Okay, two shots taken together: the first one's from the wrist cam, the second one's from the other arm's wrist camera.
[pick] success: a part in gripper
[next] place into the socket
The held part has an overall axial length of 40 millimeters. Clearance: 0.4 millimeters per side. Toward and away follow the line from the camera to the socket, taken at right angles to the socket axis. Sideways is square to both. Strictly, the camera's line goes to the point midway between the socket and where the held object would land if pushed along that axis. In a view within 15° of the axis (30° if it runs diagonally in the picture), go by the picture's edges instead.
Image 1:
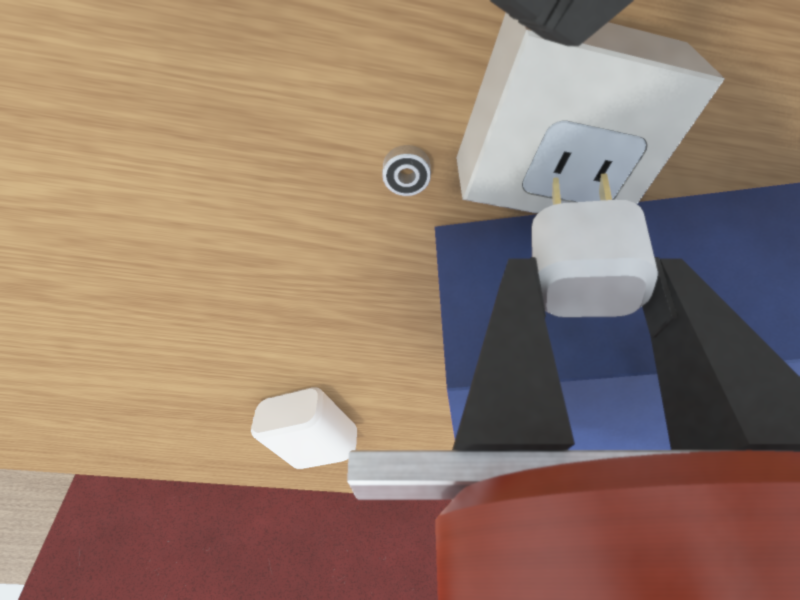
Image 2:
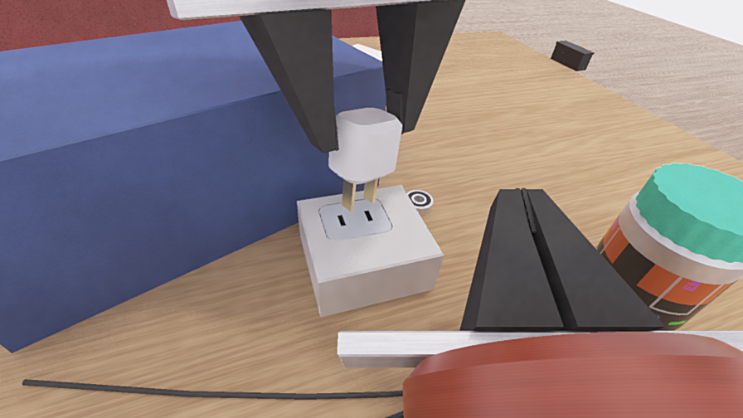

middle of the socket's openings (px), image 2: (355, 218)
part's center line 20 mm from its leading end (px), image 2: (362, 163)
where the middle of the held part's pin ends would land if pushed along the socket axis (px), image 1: (573, 171)
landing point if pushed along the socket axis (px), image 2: (357, 214)
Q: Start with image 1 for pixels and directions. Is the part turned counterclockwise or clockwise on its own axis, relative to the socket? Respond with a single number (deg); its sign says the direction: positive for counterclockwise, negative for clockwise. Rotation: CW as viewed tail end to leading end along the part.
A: 24
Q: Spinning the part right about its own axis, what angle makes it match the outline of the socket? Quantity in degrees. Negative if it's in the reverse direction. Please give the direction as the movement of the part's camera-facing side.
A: 24
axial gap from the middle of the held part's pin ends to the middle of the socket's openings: 6.1 mm
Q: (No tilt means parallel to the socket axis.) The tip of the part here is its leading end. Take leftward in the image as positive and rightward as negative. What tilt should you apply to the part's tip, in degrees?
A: 9°
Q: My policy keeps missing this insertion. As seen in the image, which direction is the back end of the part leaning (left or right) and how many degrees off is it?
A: Left, 9 degrees
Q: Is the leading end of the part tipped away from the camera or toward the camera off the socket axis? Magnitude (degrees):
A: 1° toward
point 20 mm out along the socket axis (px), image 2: (356, 182)
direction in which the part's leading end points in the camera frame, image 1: [0.12, -0.80, 0.59]
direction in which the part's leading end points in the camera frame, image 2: [-0.12, 0.82, 0.56]
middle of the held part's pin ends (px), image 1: (578, 183)
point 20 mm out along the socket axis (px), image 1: (601, 209)
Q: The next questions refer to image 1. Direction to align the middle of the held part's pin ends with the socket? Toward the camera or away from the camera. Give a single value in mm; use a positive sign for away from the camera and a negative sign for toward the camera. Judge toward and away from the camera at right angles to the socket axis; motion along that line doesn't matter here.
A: 0.0
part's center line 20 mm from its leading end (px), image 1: (585, 234)
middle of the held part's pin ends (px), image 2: (358, 204)
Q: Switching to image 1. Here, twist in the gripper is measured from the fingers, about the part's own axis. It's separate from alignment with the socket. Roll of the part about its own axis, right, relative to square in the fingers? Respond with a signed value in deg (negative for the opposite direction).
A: -12
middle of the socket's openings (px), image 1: (582, 167)
